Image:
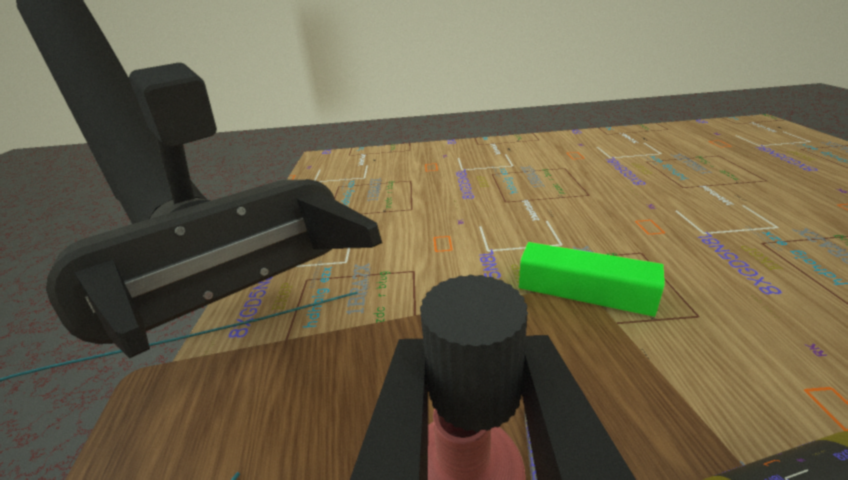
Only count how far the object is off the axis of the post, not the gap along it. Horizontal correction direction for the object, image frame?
left

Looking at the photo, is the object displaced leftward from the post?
No

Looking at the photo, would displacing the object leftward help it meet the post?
Yes

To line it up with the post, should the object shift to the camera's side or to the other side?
the other side

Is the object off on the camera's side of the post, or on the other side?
the camera's side
